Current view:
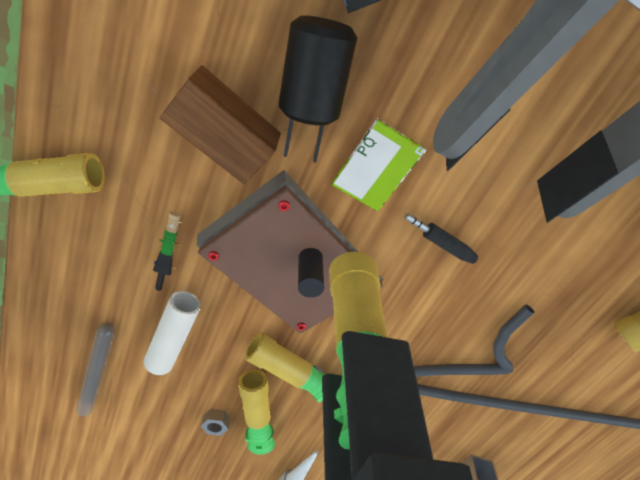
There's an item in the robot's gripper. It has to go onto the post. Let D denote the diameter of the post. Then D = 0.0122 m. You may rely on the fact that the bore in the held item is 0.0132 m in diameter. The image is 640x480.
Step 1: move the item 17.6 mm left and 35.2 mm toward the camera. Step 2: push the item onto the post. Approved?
No. That move goes the wrong way. Shift the item 17.6 mm left and 35.2 mm away from the camera. Then push it straight on.
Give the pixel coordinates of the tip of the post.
[311, 288]
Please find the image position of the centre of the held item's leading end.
[353, 269]
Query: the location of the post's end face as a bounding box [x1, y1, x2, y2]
[297, 278, 324, 297]
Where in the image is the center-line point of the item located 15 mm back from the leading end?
[356, 298]
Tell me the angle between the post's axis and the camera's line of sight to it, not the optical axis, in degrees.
43.4 degrees
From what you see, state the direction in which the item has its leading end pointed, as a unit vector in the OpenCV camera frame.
[-0.03, -0.61, 0.79]
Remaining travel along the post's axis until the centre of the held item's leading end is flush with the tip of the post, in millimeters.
29.0 mm
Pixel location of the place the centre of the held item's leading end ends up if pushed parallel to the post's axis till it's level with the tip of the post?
[347, 223]
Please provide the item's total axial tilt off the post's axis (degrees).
0.2 degrees
